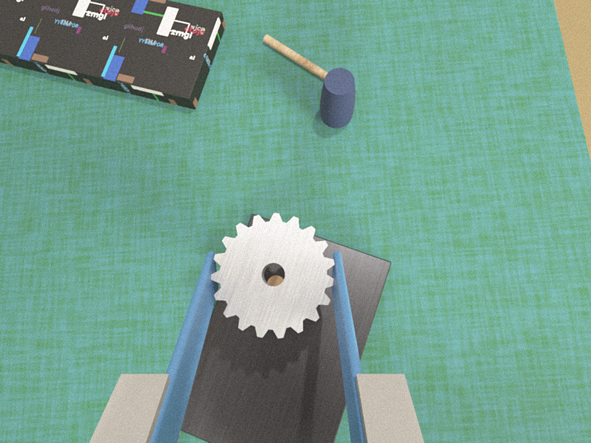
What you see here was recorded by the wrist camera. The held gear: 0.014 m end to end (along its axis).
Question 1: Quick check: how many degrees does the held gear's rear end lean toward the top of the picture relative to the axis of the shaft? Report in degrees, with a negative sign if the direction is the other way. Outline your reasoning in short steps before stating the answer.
Leading end at (274, 275)
10 mm back along its center line: (273, 274)
If it were straight, that would be at (272, 272)
The difference has a component of 2.3 px toward the bottom of the picture
At about 2.38 px/mm, that's 2.3 / 2.38 = 1.0 mm
Its rear end leans asin(1.0 / 10) = 6° that way, so its leading end points toward the top of the picture
Answer: -6
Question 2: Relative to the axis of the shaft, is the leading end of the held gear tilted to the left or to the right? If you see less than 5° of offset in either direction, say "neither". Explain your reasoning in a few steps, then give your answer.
Leading end at (274, 275)
10 mm back along its center line: (273, 274)
If it were straight, that would be at (272, 272)
The difference has a component of 1.1 px to the right
At about 2.37 px/mm, that's 1.1 / 2.37 = 0.5 mm
Its rear end leans asin(0.5 / 10) = 3° that way, so its leading end points to the left
Answer: neither
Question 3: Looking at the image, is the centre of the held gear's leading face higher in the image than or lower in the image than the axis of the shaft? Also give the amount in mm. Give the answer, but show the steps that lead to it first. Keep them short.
Leading end at (274, 275), shaft at (275, 284)
Gap along the axis ≈ 13.7 mm
Pushed straight on, it lands at (277, 278)
Its miss has a component of 6.5 px toward the top of the picture
Scale that way ≈ 2.12 px/mm
Offset = 6.5 / 2.12 = 3.1 mm
Answer: higher, 3.1 mm
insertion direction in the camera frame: [0.05, 0.23, 0.97]
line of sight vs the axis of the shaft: 7°
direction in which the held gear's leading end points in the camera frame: [0.00, 0.14, 0.99]
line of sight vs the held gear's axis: 3°
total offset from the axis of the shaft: 3.2 mm
